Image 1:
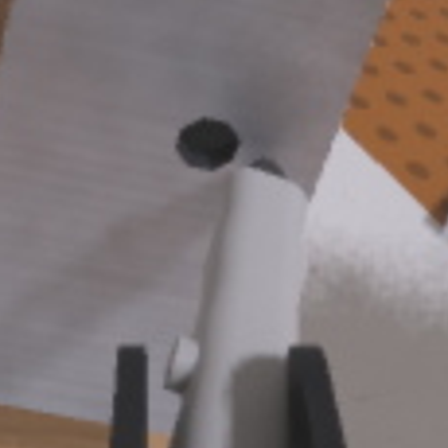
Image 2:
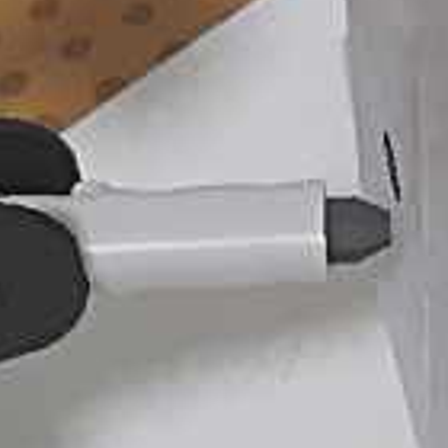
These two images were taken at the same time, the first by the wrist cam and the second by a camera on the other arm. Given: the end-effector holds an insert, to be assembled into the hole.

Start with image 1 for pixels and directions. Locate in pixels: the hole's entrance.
[207, 144]

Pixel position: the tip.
[265, 169]

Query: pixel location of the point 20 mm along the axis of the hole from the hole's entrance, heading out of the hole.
[216, 288]

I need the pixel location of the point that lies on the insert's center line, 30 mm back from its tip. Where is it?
[235, 405]

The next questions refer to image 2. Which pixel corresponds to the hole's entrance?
[391, 166]

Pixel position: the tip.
[390, 227]

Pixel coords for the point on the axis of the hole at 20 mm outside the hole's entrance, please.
[182, 206]

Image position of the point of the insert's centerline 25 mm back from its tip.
[122, 241]

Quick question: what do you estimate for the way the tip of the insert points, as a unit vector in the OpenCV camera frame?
[1.00, -0.05, 0.06]

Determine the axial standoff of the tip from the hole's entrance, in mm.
1.5 mm

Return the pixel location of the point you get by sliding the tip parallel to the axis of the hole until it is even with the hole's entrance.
[407, 224]

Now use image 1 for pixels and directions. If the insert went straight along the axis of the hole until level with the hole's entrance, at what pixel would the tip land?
[264, 160]

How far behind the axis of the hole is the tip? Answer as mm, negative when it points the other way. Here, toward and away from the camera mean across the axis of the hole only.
2.8

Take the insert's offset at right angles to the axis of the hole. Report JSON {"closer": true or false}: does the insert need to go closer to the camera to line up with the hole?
{"closer": true}

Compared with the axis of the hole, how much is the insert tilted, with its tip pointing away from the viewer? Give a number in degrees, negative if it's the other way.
4

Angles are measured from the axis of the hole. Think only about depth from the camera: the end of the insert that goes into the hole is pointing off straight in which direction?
Away from the camera
